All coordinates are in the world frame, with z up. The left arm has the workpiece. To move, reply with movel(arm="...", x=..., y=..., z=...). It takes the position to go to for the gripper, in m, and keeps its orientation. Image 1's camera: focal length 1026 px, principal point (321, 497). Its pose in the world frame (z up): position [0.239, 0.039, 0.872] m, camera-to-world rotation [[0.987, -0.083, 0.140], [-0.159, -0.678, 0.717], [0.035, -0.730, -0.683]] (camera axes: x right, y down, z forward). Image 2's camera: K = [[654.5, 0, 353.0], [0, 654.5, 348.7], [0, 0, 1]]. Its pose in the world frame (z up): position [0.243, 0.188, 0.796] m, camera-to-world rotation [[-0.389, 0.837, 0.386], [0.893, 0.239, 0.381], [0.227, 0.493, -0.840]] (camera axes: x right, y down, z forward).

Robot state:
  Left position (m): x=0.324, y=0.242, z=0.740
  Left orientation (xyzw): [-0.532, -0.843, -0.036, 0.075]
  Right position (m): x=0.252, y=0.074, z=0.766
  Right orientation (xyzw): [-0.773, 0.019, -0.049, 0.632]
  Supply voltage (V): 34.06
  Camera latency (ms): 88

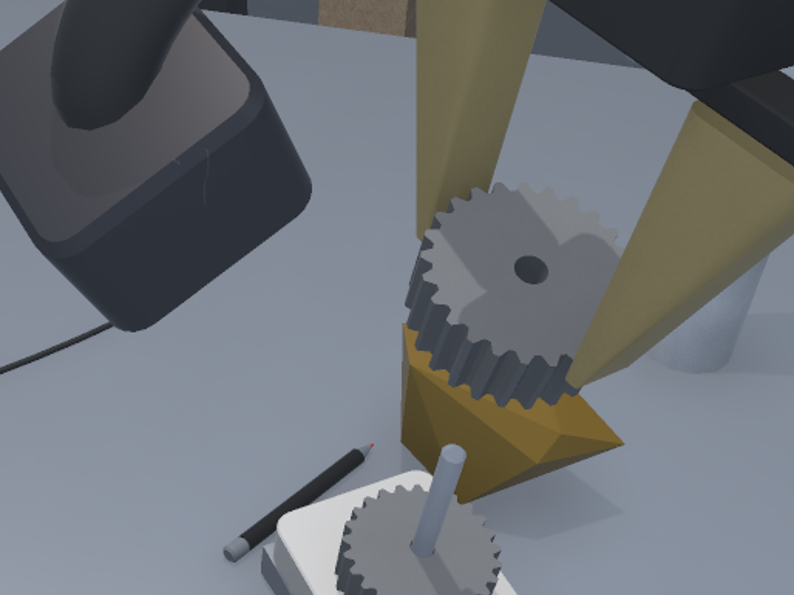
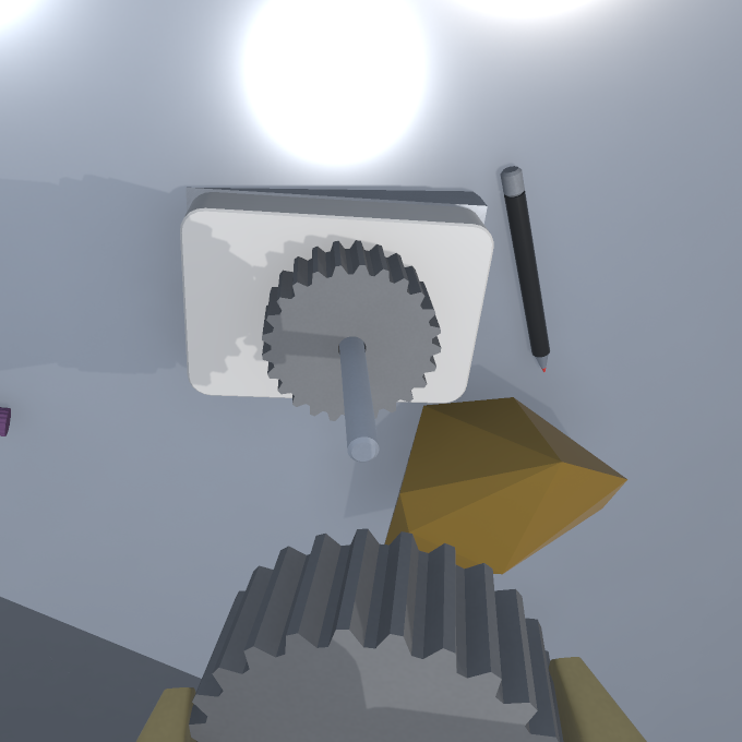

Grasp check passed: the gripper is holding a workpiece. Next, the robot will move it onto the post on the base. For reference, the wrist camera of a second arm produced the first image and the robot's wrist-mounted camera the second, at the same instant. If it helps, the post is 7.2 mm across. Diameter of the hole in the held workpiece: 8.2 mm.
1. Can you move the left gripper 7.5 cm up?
movel(arm="left", x=0.324, y=0.242, z=0.815)
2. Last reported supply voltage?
34.06 V
